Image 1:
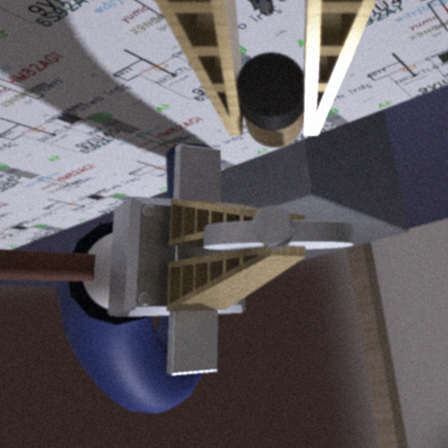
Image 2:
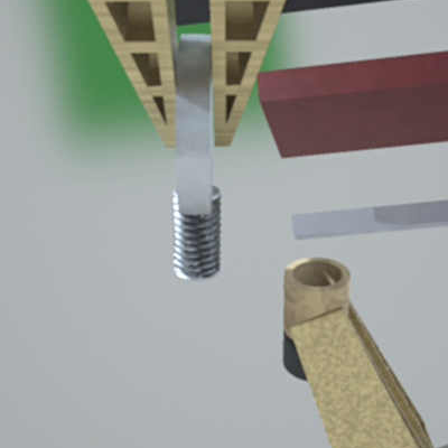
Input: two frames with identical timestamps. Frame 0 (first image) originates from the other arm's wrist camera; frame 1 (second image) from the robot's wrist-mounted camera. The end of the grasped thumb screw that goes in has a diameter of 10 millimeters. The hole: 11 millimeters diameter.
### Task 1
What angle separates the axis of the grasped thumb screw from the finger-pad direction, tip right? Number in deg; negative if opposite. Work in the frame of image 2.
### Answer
-2
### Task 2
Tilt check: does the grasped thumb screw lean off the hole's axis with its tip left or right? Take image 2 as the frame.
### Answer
left
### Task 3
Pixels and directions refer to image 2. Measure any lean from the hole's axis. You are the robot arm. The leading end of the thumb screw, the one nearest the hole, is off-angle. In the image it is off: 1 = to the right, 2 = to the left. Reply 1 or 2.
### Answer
2
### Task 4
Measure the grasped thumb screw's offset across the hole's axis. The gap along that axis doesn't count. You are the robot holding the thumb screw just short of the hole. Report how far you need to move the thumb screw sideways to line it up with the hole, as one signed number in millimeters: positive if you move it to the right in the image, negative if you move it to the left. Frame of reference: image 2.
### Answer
+25.9 mm
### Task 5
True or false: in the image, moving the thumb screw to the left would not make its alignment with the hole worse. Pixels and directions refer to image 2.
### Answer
False
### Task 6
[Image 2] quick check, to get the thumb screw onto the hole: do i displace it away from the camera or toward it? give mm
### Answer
away from the camera, 2.6 mm
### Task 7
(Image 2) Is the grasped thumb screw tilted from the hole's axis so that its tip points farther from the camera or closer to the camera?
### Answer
closer
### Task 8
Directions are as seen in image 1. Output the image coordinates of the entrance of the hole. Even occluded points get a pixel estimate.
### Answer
(274, 119)
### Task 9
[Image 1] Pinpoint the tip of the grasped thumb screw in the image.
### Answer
(271, 224)
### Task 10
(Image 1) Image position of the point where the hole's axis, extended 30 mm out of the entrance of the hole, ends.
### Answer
(277, 151)
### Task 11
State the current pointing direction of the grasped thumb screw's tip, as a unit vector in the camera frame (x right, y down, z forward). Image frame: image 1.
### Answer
[0.01, -0.21, -0.98]
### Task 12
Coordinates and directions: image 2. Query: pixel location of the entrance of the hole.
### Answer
(317, 273)
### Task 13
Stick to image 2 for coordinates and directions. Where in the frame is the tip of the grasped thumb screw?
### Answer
(197, 270)
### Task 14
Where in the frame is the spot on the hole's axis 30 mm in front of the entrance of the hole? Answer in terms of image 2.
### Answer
(322, 144)
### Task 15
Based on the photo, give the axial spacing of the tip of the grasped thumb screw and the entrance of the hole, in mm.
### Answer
2.2
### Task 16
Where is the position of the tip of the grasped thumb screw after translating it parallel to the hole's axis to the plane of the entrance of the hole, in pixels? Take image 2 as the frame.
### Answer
(198, 279)
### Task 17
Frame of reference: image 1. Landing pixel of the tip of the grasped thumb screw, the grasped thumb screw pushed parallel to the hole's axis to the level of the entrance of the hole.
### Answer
(271, 223)
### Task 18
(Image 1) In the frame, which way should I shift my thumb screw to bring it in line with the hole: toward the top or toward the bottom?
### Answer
top
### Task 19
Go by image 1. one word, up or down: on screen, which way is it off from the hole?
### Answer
down
